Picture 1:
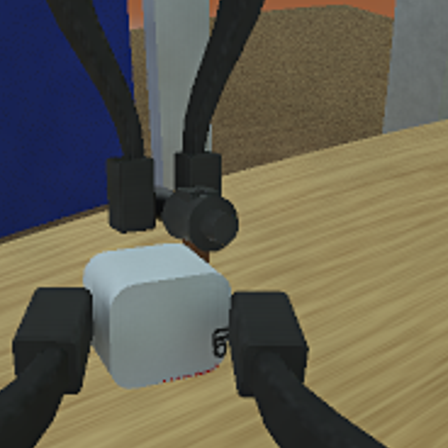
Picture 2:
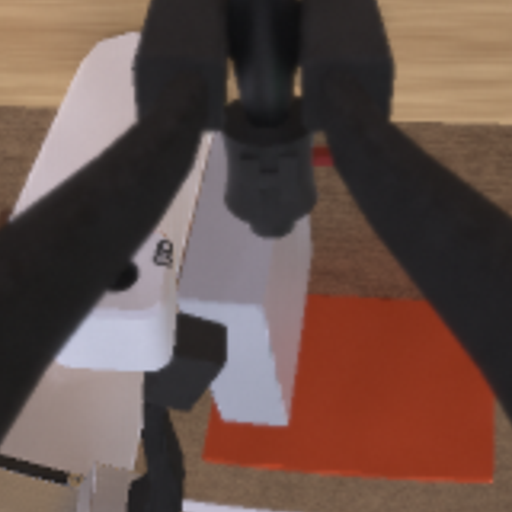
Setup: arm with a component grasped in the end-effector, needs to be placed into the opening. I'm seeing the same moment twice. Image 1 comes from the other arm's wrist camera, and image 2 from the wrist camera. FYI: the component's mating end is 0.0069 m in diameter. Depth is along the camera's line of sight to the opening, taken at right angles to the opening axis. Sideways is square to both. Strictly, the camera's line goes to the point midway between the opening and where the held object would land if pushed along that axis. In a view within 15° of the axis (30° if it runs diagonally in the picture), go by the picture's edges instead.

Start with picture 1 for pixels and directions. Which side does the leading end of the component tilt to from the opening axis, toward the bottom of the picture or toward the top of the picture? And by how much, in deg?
Up, 7°
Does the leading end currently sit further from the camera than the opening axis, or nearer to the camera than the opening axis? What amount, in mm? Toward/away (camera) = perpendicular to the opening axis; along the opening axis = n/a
Further, 16 mm
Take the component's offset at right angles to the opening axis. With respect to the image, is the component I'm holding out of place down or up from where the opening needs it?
up
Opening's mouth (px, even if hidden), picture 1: (147, 285)
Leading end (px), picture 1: (225, 229)
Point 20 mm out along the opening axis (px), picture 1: (113, 249)
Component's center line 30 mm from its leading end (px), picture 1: (165, 205)
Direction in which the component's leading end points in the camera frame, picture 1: [0.42, 0.34, -0.84]
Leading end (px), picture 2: (272, 223)
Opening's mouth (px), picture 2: (115, 274)
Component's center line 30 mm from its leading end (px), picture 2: (263, 39)
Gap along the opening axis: 16 mm
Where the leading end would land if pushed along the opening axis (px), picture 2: (268, 293)
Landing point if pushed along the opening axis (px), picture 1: (263, 254)
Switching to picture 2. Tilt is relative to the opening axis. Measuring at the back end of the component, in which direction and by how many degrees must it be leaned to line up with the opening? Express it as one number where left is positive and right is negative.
-3°
